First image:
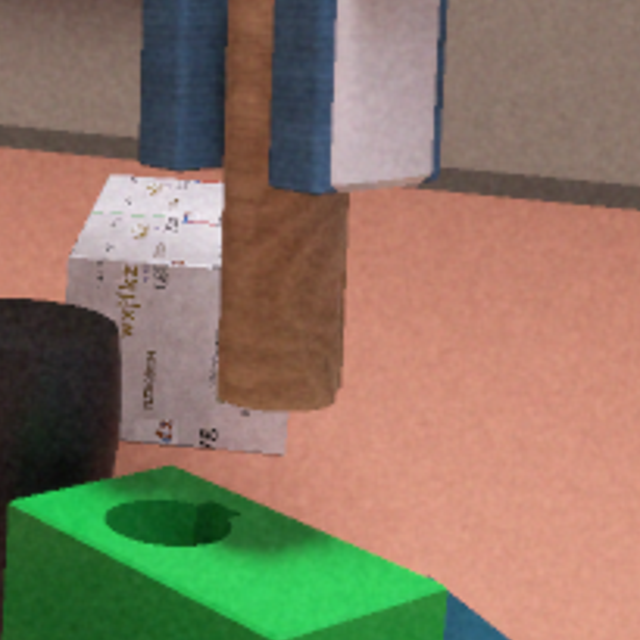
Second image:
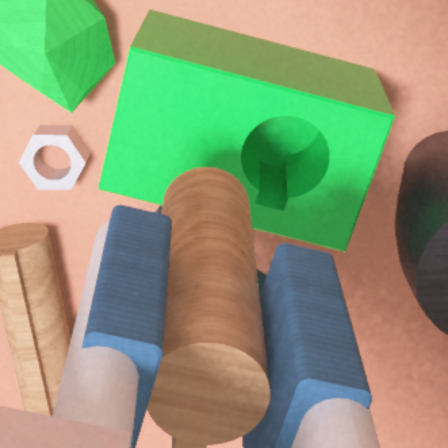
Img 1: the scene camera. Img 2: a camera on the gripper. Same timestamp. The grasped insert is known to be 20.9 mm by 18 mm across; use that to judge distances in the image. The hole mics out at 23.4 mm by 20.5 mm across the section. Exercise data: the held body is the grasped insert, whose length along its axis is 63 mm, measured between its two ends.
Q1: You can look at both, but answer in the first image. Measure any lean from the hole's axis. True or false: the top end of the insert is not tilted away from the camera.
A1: False
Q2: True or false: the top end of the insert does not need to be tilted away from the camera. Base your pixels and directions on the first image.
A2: True
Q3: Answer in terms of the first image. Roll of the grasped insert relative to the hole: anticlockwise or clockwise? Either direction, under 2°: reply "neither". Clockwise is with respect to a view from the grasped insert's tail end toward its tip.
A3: neither
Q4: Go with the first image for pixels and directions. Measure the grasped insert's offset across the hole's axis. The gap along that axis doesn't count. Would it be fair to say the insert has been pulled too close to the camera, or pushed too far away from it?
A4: pulled
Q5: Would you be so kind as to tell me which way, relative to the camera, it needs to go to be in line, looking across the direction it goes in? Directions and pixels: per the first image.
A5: Away from the camera
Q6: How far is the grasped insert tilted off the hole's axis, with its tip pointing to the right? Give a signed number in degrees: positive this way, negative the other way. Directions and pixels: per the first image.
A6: 2
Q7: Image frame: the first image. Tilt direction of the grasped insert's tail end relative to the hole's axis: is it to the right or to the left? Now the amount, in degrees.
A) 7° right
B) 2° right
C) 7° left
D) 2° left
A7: D
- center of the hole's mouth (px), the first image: x=167, y=522
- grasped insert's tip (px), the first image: x=276, y=396
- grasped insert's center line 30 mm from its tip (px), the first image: x=282, y=203
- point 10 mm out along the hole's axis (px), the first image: x=171, y=463
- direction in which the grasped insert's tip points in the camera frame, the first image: [-0.01, 0.99, 0.16]
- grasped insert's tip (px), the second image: x=205, y=206
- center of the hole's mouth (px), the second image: x=285, y=157
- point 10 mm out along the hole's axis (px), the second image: x=286, y=174
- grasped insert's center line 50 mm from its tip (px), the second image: x=206, y=343
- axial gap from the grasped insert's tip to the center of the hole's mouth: 24.9 mm
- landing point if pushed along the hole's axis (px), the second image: x=211, y=162
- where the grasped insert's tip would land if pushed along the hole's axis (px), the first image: x=264, y=548
